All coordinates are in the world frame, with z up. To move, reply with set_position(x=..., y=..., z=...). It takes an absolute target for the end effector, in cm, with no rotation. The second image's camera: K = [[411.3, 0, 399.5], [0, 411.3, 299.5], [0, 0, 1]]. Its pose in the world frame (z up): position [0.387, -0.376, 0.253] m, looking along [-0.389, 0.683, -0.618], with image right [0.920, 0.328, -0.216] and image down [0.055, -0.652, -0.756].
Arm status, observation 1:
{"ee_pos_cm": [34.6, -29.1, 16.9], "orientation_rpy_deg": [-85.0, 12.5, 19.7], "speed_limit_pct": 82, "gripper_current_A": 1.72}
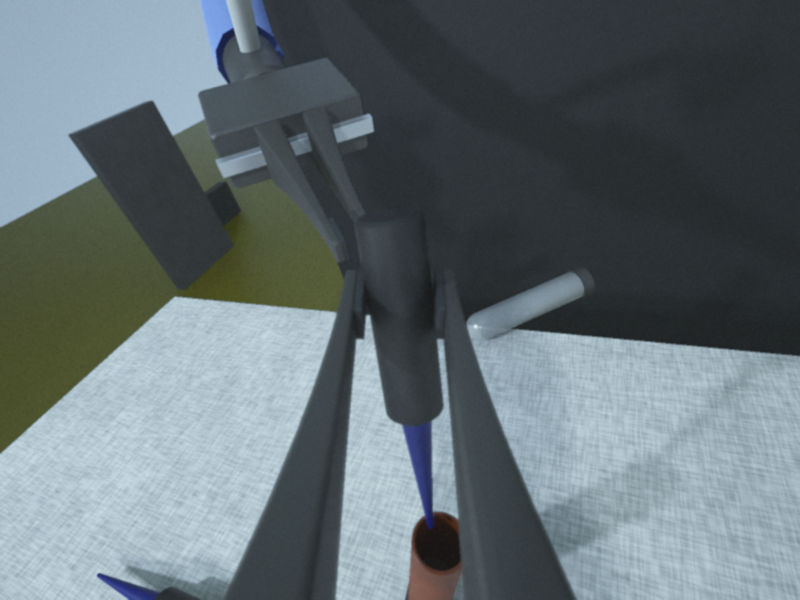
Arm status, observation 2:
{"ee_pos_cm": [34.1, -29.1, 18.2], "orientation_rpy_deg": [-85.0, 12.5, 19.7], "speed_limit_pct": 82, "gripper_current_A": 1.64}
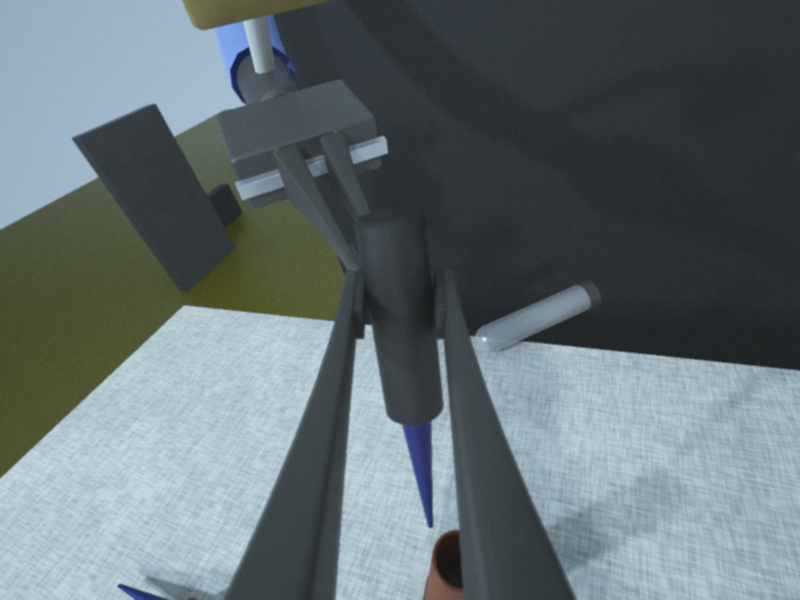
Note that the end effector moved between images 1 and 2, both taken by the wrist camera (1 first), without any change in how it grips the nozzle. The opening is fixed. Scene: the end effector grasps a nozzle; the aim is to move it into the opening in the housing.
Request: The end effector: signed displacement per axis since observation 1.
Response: [-0.5, 0.0, 1.3]
